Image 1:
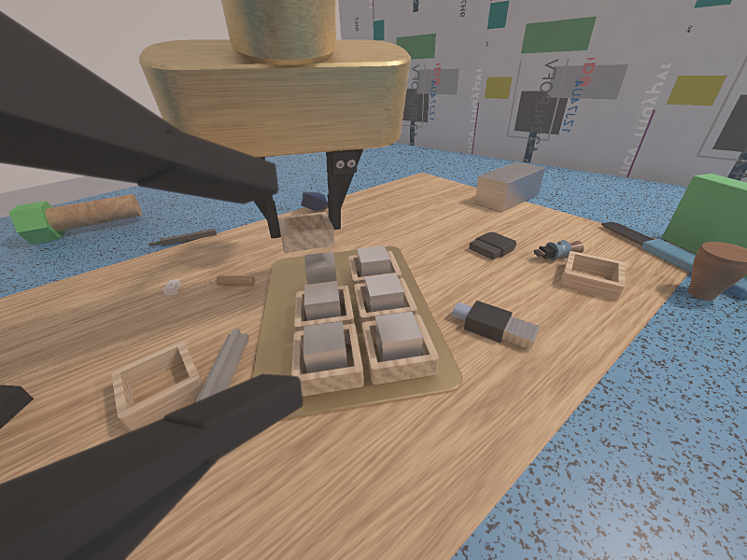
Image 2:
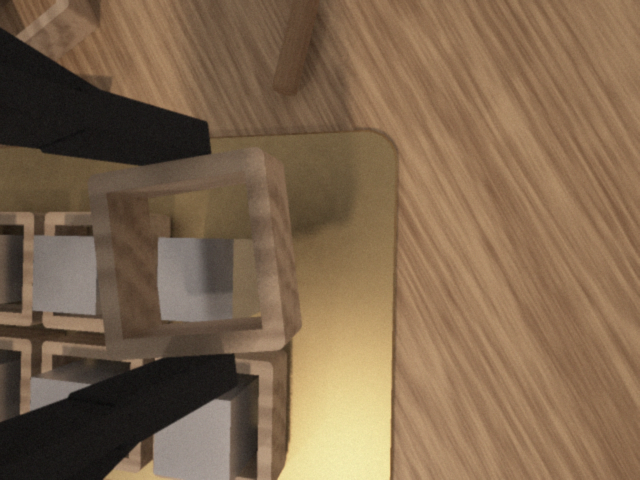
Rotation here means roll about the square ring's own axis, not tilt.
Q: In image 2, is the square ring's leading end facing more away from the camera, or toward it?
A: away

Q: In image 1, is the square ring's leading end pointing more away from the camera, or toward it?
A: away

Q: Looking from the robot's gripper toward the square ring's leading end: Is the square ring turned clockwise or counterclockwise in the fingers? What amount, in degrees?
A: 0.0°
